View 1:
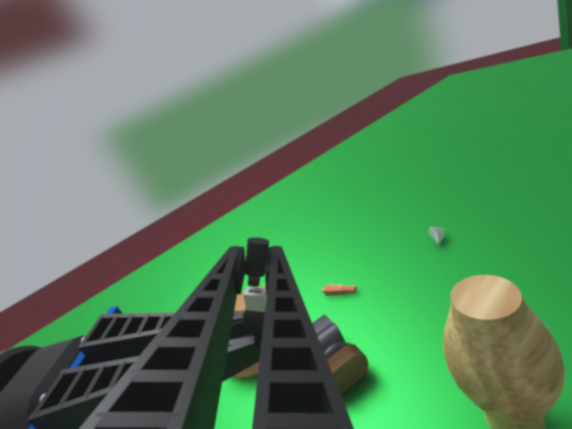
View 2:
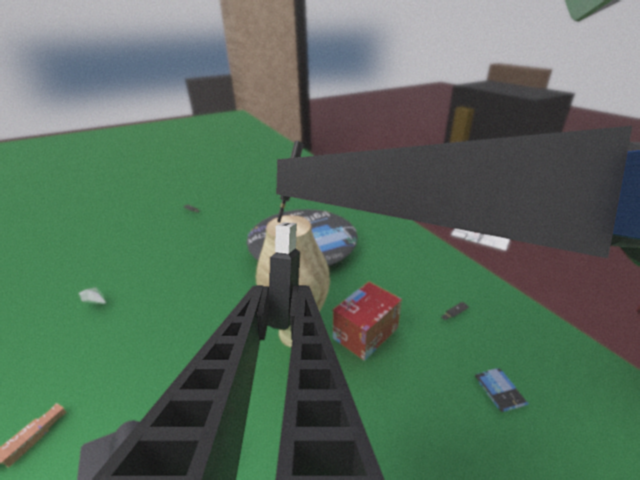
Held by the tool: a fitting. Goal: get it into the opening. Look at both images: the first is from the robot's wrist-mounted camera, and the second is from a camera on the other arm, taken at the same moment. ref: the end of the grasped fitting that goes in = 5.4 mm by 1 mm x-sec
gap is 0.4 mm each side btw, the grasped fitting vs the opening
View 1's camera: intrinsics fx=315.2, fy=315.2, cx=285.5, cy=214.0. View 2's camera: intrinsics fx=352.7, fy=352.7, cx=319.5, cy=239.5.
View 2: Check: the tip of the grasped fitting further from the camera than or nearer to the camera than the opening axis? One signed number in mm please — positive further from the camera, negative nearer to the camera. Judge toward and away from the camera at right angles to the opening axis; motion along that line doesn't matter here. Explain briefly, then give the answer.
View 2: tip at (278, 222), opening at (286, 224)
View 1: tip at (253, 286), opening at (254, 291)
Let g be the gap along the axis, d the offset away from view 2's camera, and s the offset to the right in view 2
s ≈ -3.1 mm
In view 2 it looks 0.5 mm out along the axis: 0.98 g + 0.18 d = 0.5
In view 1 it looks -0.3 mm across the axis (right is positive): 1.0 d - 0.08 s = -0.3
Solving: g = 0.6 mm, d = -0.5 mm
Answer: -0.5
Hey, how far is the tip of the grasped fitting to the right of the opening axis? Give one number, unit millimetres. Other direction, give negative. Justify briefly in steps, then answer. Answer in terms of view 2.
Tip at (278, 222), opening at (286, 224)
Gap along the axis ≈ 0.6 mm
Pushed straight in, it lands at (278, 224)
Its miss has a component of 8.4 px to the left
Scale that way ≈ 2.75 px/mm
Offset = 8.4 / 2.75 = 3.1 mm
Answer: -3.1
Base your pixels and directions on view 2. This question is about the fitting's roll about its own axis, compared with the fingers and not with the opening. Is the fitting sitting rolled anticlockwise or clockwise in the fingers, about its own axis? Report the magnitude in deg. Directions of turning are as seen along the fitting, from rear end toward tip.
1° clockwise
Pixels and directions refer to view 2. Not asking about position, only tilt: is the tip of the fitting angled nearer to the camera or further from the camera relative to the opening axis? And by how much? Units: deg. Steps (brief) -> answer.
If it were straight, the fitting would be seen about 80° from end-on
It's seen about 90° from end-on
Its rear end leans 90 - 80 = 10° further from the camera, so its tip points nearer to the camera
Answer: 10° nearer
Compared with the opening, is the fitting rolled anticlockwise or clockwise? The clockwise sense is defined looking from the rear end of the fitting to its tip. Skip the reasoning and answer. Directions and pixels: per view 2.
Anticlockwise
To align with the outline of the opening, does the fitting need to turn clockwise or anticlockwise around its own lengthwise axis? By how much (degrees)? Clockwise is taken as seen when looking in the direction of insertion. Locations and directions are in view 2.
10° clockwise
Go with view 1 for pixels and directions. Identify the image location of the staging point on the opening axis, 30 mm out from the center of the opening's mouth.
(245, 235)
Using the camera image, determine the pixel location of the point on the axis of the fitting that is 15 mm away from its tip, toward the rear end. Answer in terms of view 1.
(255, 264)
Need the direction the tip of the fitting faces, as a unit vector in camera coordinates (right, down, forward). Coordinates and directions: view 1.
[-0.13, 0.75, 0.65]
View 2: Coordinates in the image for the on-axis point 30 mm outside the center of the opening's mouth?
(290, 139)
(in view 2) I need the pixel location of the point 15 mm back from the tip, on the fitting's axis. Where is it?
(288, 182)
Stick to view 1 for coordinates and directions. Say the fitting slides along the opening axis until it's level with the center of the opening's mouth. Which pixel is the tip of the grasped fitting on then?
(253, 287)
